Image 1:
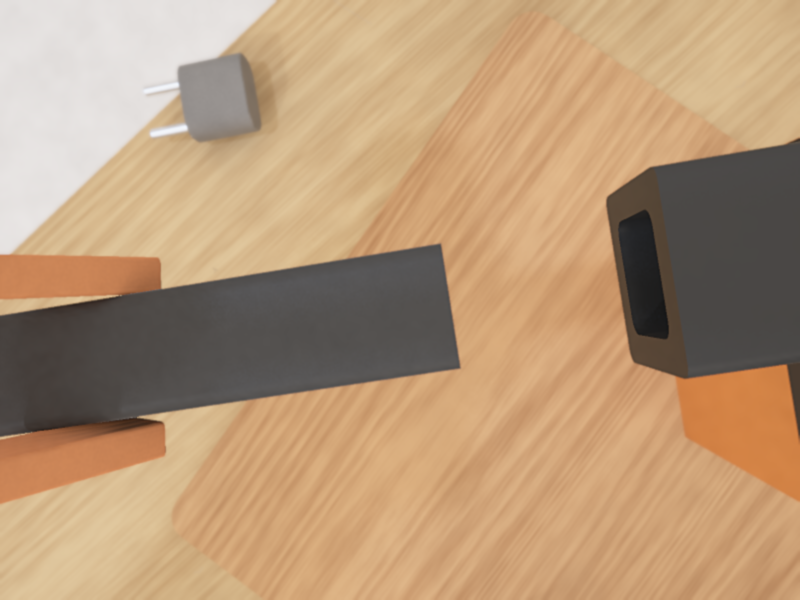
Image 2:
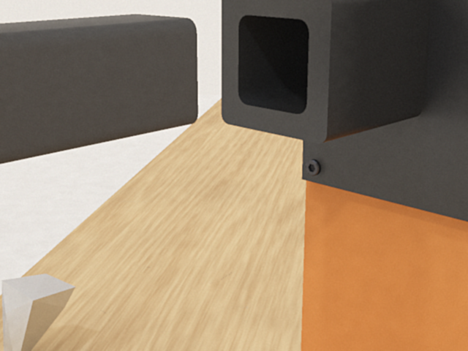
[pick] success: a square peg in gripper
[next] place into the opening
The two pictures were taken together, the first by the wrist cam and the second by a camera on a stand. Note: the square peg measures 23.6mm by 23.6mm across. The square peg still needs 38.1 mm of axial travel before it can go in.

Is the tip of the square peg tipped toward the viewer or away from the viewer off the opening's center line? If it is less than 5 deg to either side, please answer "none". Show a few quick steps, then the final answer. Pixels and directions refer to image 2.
If it were straight, the square peg would be seen about 50° from end-on
It's seen about 50° from end-on
Its rear end leans 50 - 50 = 0°
So: none
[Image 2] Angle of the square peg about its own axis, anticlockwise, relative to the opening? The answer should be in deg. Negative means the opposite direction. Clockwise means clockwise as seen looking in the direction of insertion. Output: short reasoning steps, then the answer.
Across its tip, its midline runs from [160, 15] to [163, 118]
Matched to the opening, that would run from [161, 15] to [163, 118]
So it's rolled about 1° anticlockwise
So: +1
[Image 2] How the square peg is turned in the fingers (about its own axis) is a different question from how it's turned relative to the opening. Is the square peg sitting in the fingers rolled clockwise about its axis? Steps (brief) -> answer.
Across its tip, its midline runs from [160, 15] to [163, 118]
Square in the fingers, that would run from [162, 15] to [161, 118]
So it's rolled about 3° anticlockwise
So: no
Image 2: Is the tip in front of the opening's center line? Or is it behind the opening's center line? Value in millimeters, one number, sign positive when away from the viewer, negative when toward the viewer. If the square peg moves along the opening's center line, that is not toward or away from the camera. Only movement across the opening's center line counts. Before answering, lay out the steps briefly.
Image 2: tip at [162, 68], opening at [271, 63]
Image 1: tip at [451, 306], opening at [641, 276]
Let g be the gap along the axis, d the offset away from image 2's camera, and s the offset downward in image 2
s ≈ -2.8 mm
In image 2 it looks 24.9 mm out along the axis: 0.66 g + 0.75 d + 0.01 s = 24.9
In image 1 it looks 36.0 mm out along the axis: 0.96 g + 0.05 d + 0.26 s = 36.0
Solving: g = 38.3 mm, d = -0.5 mm
So: -0.5
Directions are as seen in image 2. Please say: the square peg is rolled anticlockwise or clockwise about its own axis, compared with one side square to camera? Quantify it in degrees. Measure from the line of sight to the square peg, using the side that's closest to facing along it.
10 deg clockwise
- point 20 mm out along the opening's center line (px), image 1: [540, 292]
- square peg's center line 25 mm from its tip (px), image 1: [328, 325]
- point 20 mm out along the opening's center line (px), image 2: [218, 72]
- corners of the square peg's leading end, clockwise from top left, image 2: [127, 13], [197, 18], [198, 126], [131, 112]
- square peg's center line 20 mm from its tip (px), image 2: [90, 77]
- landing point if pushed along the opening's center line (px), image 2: [271, 53]
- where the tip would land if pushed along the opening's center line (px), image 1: [645, 275]
